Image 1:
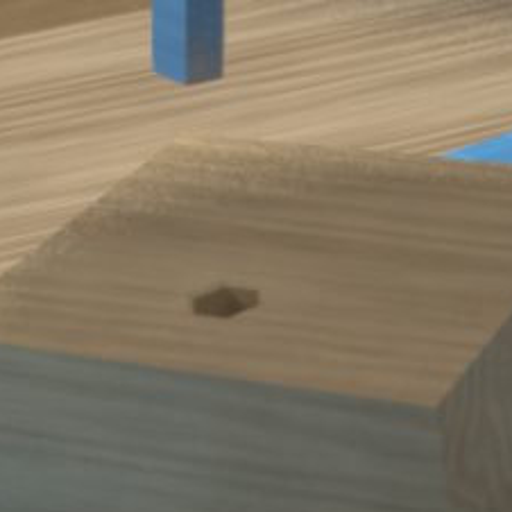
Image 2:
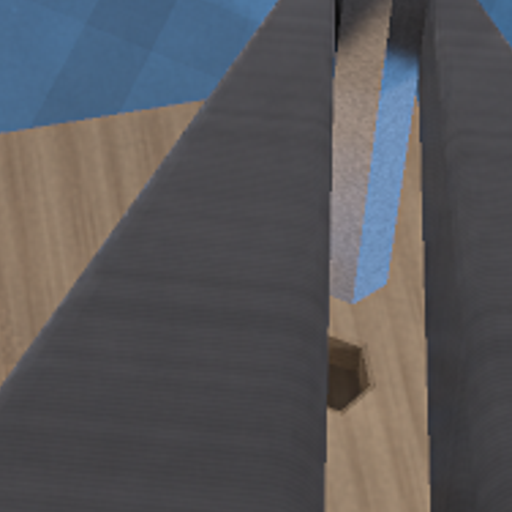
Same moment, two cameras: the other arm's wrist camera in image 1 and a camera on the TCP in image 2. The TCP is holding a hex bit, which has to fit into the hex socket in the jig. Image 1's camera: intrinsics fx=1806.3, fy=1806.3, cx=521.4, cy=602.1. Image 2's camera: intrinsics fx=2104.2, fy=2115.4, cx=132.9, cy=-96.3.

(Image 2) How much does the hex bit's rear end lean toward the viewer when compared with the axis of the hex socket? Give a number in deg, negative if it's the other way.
-15

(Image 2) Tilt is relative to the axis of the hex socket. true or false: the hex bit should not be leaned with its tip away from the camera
false

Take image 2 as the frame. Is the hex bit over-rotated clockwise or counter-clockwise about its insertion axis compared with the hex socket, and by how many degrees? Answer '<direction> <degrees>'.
clockwise 5

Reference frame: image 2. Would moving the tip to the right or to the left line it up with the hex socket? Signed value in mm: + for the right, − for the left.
0

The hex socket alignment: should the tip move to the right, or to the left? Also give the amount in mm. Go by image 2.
0 mm

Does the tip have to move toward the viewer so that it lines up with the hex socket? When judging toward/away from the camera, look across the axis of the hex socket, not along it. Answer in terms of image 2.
yes

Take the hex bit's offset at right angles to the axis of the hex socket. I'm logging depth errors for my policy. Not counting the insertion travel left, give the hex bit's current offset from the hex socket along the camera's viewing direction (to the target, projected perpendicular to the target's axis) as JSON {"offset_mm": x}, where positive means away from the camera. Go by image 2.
{"offset_mm": 1}

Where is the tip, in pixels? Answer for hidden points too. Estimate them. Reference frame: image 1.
[189, 68]

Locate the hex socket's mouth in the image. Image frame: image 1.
[225, 298]

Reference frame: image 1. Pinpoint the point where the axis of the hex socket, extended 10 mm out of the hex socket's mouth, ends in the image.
[209, 215]

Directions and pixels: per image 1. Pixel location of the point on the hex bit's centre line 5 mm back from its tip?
[188, 23]

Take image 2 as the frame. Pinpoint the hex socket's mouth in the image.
[332, 370]

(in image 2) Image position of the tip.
[346, 271]

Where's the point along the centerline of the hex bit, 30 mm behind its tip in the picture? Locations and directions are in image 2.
[372, 62]

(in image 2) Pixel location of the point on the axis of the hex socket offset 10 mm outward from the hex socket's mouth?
[336, 340]

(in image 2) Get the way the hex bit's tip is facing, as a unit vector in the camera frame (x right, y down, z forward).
[0.00, 0.70, 0.71]

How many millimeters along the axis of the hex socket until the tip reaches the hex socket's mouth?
27 mm

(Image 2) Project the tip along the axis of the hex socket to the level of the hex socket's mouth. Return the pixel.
[335, 358]

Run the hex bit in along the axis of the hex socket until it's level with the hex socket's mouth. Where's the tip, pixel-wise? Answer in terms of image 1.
[233, 302]

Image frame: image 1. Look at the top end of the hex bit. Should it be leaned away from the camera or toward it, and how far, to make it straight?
Away from the camera, 12 degrees

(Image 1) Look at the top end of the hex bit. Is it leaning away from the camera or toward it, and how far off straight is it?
Toward the camera, 12 degrees
